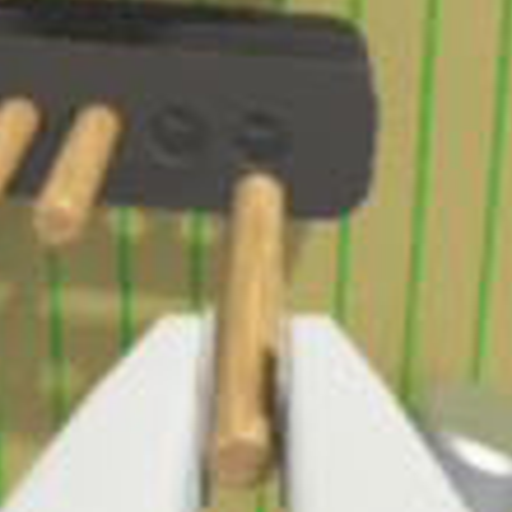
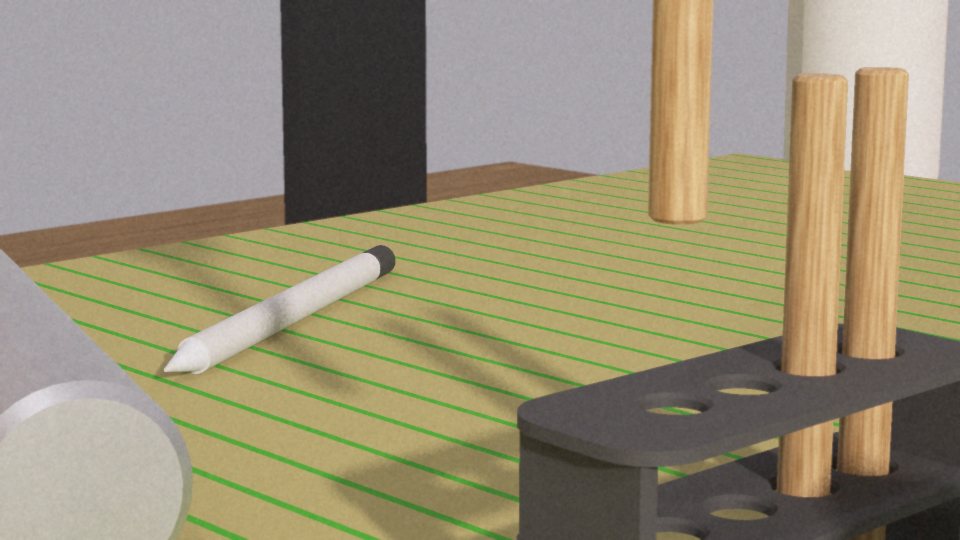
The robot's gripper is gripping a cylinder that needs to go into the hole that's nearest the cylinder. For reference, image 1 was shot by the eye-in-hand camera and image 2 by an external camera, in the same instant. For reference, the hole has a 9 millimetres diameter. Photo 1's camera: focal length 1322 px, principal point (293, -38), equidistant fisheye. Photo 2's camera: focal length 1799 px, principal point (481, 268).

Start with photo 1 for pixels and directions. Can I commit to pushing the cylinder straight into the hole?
Yes. It's lined up and straight, so slide it straight in.
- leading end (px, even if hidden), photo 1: (257, 196)
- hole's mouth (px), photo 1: (259, 142)
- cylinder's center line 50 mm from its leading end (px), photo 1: (248, 361)
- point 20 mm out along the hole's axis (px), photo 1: (256, 187)
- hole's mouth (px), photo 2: (674, 403)
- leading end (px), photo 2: (677, 220)
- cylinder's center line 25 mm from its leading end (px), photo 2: (682, 18)
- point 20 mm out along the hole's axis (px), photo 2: (677, 249)
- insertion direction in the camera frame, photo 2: [0.00, 0.98, 0.21]
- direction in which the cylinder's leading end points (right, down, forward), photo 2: [0.00, 0.98, 0.21]
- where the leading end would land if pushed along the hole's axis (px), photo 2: (672, 403)
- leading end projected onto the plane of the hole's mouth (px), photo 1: (261, 141)
